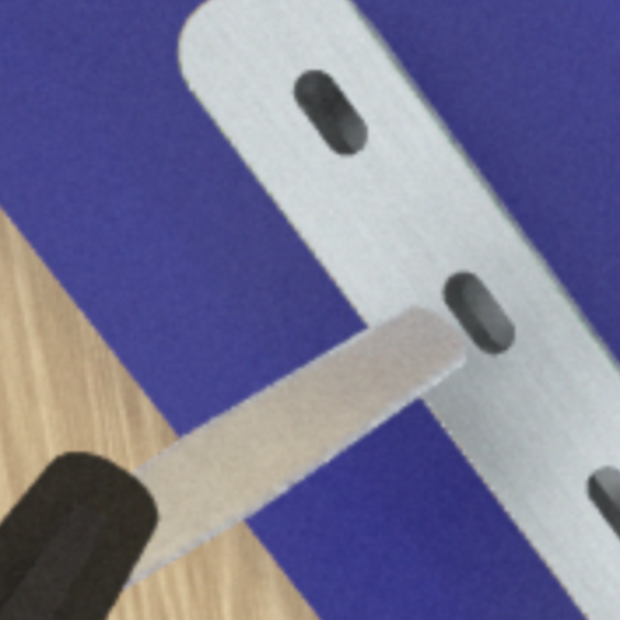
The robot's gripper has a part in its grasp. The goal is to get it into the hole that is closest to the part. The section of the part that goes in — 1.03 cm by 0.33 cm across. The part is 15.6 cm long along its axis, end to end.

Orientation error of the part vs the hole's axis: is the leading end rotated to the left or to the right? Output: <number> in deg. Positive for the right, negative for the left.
17.7
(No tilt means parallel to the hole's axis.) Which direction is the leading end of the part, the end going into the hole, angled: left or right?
right
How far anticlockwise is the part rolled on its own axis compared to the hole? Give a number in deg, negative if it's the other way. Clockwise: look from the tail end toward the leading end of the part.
12.4
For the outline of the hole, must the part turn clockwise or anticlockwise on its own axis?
Clockwise
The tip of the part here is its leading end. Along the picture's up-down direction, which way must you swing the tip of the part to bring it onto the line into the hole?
Downward
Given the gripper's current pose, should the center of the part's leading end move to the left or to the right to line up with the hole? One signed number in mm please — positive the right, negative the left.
2.4
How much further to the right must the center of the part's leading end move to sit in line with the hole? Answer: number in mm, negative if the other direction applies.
2.4
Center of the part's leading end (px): (445, 328)
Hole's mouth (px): (479, 313)
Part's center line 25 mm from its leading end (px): (361, 383)
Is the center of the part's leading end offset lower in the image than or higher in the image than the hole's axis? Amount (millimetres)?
1.6 mm lower
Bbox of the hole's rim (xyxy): [442, 271, 514, 355]
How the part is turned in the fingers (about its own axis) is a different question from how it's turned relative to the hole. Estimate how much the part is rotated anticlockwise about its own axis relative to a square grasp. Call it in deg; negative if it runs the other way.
0.0
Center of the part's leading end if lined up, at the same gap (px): (463, 316)
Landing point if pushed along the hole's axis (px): (462, 324)
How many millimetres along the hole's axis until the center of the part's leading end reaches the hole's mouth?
Unclear when looking along the axis: probably 10 to 37 mm. A look from the side would help.
